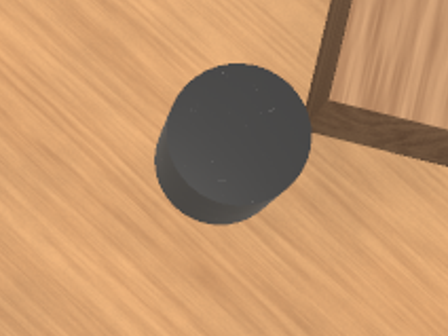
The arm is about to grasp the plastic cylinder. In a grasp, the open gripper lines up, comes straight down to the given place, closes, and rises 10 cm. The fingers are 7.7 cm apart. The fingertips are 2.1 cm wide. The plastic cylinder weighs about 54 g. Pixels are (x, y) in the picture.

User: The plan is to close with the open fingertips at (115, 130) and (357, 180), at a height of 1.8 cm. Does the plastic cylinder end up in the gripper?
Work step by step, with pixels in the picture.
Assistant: Way in: clear.
The fingers overlap it by 2.4 cm from their tips.
Width at the pads: 4.1 cm
Once gripped, the pads press on it head-on.
Weight: about 54 g
Center of mass: (228, 148), 0.1 cm horizontally from the middle of where it's gripped
The pads can hold that.
Answer: Yes
